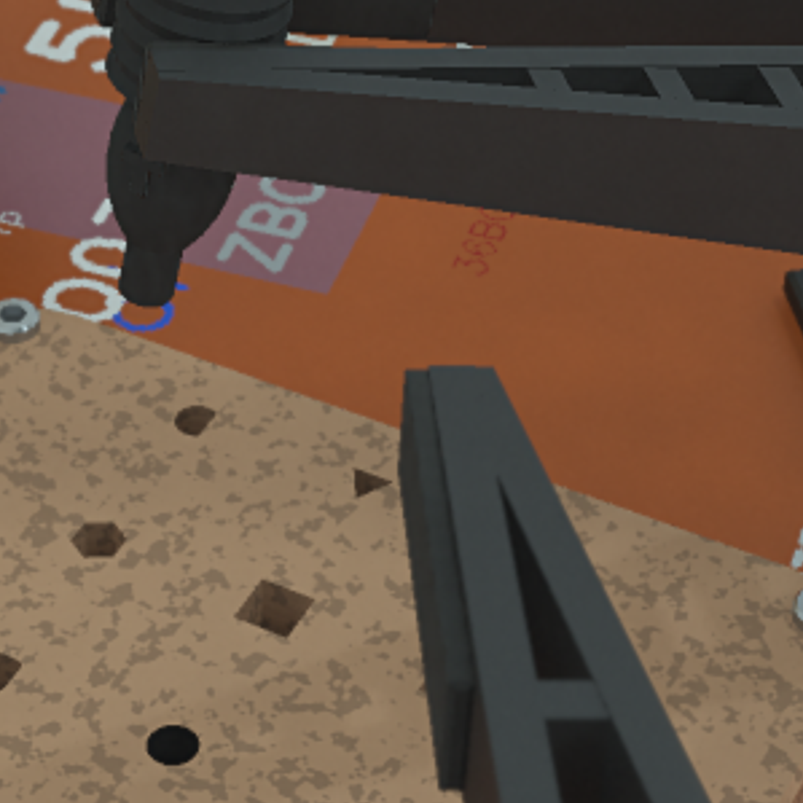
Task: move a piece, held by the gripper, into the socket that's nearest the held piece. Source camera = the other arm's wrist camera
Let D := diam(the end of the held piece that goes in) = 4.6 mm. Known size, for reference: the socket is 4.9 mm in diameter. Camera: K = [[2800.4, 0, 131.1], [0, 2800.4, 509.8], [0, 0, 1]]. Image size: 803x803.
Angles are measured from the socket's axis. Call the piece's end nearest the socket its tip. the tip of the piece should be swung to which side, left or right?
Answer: right
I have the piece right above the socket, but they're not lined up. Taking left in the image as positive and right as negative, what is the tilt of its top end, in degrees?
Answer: -12°
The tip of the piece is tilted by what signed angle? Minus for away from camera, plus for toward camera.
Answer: +3°
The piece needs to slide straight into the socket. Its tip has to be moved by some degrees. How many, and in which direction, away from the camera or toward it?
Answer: 3 degrees, away from the camera.
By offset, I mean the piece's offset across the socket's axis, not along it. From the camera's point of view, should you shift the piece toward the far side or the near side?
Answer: The near side
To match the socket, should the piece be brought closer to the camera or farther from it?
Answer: Closer
